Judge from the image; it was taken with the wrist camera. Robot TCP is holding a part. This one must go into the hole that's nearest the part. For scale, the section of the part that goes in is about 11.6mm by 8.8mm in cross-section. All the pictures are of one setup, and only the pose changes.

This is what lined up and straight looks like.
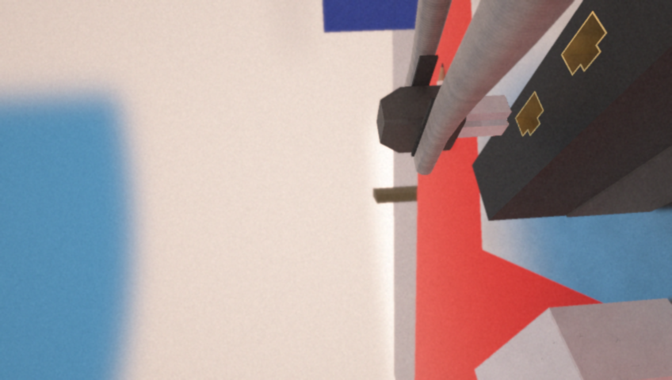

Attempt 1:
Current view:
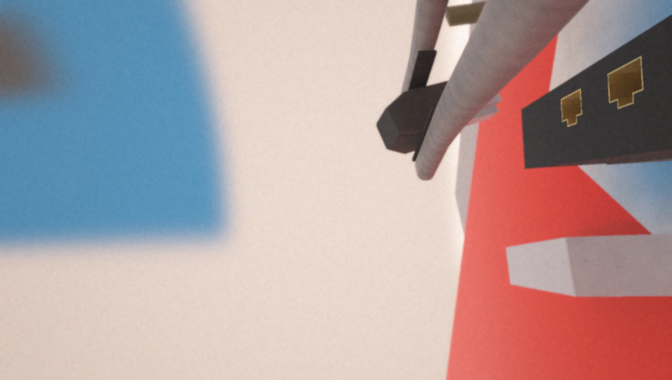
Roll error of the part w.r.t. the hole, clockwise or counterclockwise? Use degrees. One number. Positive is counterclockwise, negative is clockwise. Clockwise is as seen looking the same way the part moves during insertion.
+13.8
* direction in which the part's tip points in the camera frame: [0.91, -0.30, 0.28]

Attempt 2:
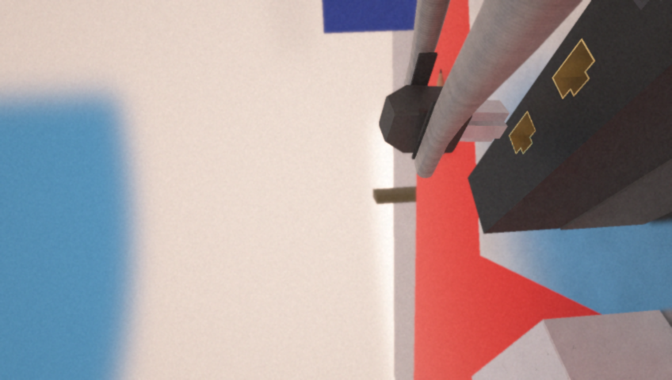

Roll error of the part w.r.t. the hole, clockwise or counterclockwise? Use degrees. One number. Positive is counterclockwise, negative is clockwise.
+12.5
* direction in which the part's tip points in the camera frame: [0.98, -0.03, 0.22]

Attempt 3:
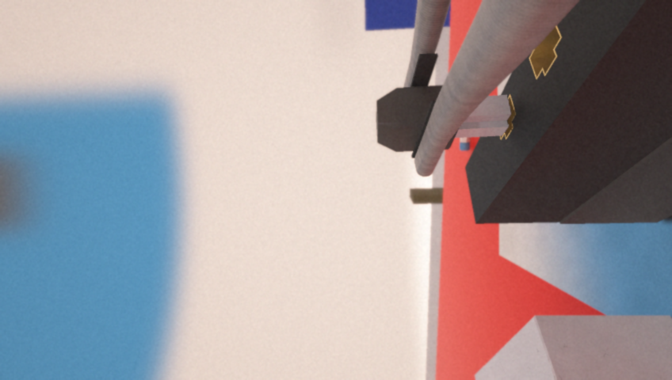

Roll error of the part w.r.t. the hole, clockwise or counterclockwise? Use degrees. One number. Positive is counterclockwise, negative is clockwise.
-6.1
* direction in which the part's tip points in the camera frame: [1.00, -0.04, -0.07]

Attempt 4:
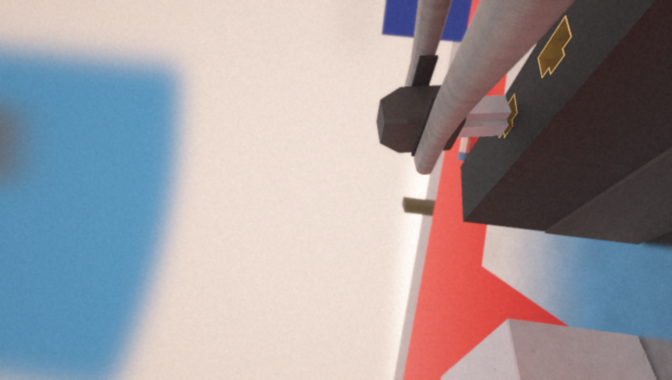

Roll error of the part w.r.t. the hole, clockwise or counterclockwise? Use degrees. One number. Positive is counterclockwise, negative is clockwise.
0.0
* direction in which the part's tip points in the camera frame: [1.00, -0.06, 0.05]

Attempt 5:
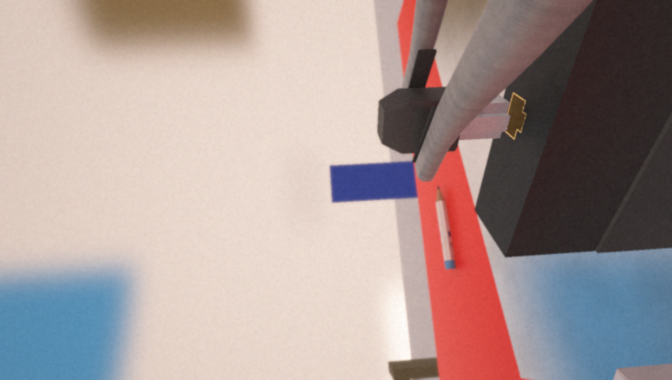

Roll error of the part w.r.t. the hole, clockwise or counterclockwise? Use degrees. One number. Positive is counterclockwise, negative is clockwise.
0.0
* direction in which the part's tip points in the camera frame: [1.00, -0.06, 0.06]

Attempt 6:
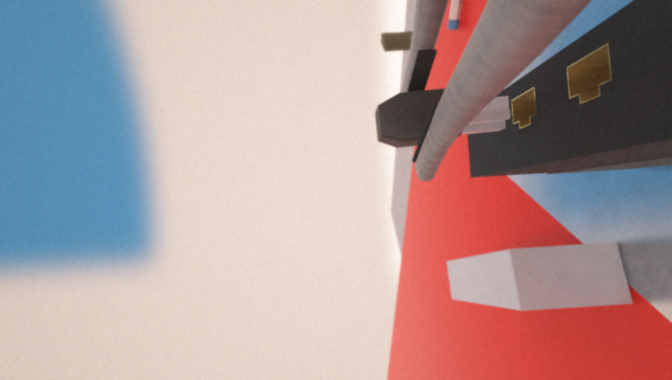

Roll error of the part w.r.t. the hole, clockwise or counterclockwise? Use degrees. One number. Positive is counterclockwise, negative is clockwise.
-1.5
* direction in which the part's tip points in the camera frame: [1.00, -0.10, -0.01]

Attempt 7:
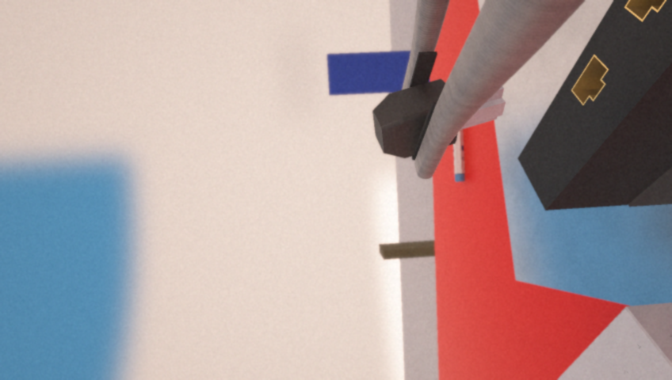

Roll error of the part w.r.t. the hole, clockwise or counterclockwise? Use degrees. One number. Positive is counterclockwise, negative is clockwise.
+2.2
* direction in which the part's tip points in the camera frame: [0.96, -0.28, 0.02]
